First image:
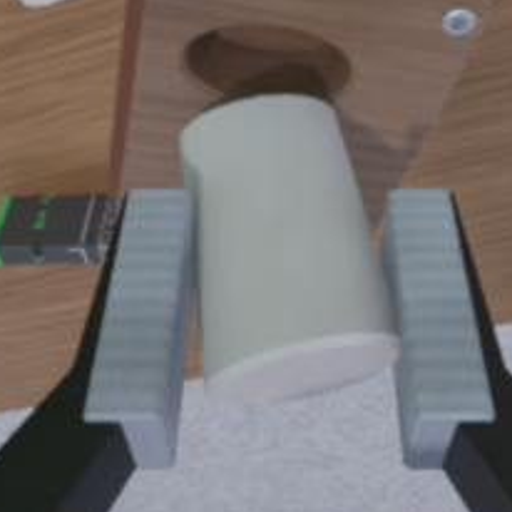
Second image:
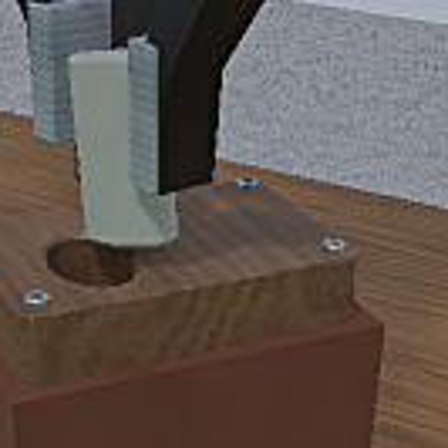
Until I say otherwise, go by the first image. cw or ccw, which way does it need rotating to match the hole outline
cw
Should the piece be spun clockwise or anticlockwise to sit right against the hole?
clockwise
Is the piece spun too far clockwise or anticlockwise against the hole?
anticlockwise
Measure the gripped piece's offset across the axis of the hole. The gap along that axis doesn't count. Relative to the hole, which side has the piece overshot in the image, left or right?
Left
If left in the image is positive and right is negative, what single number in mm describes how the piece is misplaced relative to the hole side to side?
+2 mm
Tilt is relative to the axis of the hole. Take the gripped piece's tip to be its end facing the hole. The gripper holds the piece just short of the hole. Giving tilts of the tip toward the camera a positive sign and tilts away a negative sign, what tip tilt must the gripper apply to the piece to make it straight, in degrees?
-1.6°
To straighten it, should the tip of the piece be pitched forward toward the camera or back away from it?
The tip should be pitched back away from the camera.
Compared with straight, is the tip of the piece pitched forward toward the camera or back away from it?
The tip is pitched forward toward the camera.
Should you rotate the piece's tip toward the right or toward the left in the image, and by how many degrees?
Toward the right, 11.5°
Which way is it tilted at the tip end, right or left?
left
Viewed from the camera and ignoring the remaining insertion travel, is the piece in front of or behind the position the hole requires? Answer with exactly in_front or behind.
behind
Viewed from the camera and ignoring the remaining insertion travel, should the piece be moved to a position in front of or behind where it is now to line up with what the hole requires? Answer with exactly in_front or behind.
in_front
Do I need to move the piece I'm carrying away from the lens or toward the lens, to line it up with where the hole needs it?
I need to move it toward the lens.
